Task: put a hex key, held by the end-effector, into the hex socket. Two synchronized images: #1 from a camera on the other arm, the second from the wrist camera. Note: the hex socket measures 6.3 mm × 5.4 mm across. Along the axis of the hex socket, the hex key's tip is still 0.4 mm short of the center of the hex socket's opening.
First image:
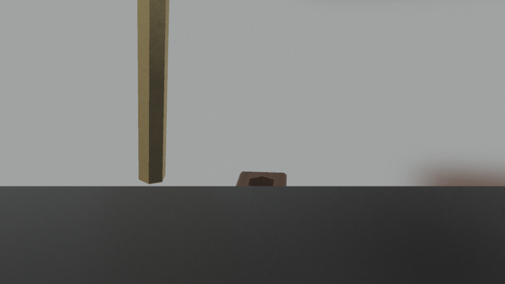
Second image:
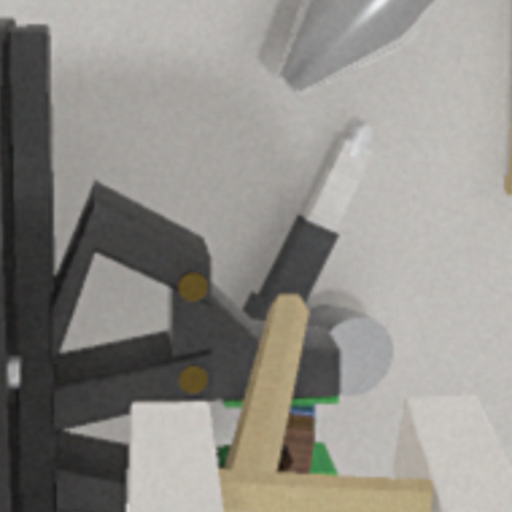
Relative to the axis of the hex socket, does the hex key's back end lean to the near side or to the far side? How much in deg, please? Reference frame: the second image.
7.5° to the far side
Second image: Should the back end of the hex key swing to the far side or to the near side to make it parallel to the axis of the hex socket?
Near side
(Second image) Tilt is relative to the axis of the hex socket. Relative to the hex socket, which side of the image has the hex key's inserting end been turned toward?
Right
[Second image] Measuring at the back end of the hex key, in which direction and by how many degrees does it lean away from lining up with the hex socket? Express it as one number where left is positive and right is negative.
+2.2°
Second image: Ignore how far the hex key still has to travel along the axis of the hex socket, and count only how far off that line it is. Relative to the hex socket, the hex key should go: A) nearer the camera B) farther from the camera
B
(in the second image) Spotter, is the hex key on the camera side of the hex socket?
Yes
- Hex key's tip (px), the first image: (152, 178)
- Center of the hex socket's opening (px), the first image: (261, 182)
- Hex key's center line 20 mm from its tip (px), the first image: (152, 92)
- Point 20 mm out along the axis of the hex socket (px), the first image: (259, 92)
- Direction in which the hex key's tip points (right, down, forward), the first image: [-0.11, 0.91, 0.39]
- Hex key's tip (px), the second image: (289, 310)
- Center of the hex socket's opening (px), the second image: (273, 460)
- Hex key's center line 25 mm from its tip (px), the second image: (273, 376)
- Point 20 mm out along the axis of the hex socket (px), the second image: (267, 507)
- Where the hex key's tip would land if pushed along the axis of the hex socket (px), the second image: (289, 309)
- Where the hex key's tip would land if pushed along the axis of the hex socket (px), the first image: (152, 180)
